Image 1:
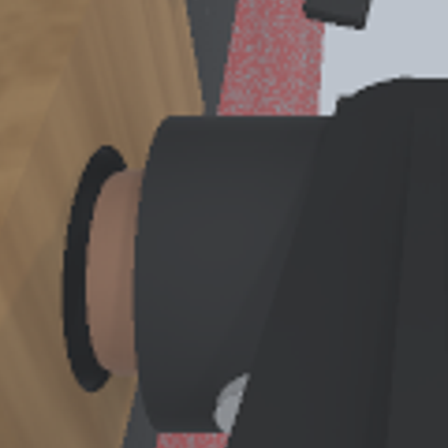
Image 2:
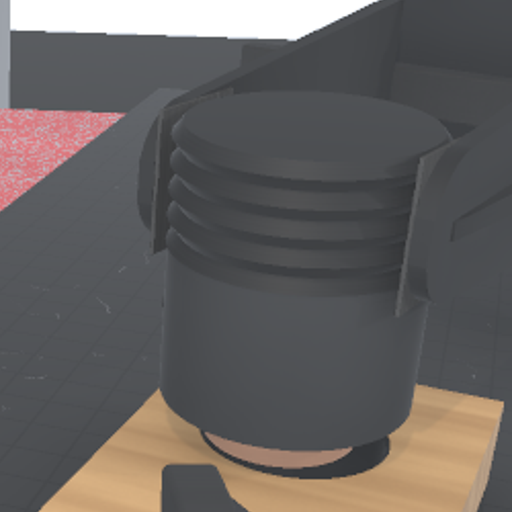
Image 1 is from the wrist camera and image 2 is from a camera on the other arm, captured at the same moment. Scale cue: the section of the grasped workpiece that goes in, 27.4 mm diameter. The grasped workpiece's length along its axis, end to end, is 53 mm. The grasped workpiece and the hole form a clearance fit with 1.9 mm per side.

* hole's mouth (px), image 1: [103, 266]
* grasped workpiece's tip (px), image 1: [113, 271]
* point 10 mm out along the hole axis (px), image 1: [177, 269]
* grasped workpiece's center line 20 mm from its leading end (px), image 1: [260, 271]
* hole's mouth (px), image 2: [293, 433]
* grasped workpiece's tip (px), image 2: [279, 429]
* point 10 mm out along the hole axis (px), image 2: [300, 380]
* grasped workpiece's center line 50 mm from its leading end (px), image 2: [310, 145]
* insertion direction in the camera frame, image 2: [-0.02, 0.89, 0.45]
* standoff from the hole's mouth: 0.7 mm
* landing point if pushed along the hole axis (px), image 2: [278, 432]
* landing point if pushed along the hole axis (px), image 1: [108, 271]

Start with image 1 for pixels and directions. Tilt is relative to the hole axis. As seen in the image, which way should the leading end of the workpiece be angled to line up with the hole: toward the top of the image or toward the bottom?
top

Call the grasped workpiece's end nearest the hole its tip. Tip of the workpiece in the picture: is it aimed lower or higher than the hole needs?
lower

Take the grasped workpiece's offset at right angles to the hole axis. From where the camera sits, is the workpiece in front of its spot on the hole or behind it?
behind

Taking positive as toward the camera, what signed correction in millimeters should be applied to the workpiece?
+2.5 mm

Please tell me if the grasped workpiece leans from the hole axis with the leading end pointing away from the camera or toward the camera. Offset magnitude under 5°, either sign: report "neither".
neither

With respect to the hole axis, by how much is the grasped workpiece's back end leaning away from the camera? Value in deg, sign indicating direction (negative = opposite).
+2

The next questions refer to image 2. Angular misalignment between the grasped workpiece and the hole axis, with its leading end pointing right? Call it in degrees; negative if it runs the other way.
+1
